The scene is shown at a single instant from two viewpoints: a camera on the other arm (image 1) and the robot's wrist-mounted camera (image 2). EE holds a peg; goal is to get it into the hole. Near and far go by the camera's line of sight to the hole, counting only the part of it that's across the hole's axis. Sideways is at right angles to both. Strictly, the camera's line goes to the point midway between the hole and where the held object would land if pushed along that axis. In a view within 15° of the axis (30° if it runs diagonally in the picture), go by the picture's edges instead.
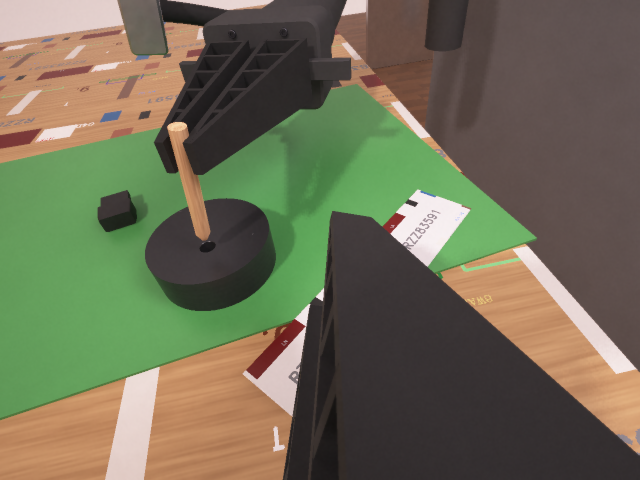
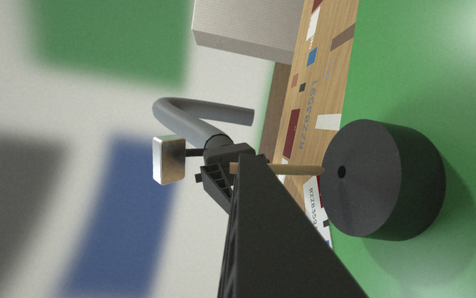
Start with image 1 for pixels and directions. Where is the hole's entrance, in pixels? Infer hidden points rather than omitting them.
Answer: (207, 246)
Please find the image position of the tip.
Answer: (204, 238)
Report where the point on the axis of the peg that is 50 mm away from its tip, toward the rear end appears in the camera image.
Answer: (185, 159)
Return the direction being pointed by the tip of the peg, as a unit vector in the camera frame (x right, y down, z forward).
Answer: [-0.06, 0.70, 0.72]
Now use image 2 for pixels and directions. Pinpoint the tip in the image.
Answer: (323, 170)
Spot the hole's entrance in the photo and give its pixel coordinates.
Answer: (341, 172)
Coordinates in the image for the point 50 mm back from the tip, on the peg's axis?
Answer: (252, 168)
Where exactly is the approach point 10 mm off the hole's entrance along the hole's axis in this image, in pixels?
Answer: (327, 169)
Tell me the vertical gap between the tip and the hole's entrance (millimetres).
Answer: 10.3 mm
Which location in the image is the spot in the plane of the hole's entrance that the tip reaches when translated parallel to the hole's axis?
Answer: (337, 172)
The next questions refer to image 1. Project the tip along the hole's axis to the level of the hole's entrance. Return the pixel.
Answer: (210, 251)
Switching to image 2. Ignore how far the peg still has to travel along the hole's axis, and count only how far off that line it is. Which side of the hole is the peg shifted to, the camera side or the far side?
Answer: The far side, 4.6 mm.
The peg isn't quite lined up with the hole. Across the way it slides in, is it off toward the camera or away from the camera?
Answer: away
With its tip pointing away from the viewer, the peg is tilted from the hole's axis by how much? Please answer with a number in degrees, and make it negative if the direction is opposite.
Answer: -4
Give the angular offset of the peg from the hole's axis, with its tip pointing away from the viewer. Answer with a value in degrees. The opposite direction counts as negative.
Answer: -4
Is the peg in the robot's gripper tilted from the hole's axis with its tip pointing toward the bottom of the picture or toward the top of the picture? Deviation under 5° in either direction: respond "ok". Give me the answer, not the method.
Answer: Up
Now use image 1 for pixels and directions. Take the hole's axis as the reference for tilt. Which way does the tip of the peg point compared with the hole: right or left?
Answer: Left
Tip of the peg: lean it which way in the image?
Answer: Right
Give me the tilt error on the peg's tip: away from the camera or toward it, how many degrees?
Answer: Away from the camera, 5°
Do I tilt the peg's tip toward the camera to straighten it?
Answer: Yes.
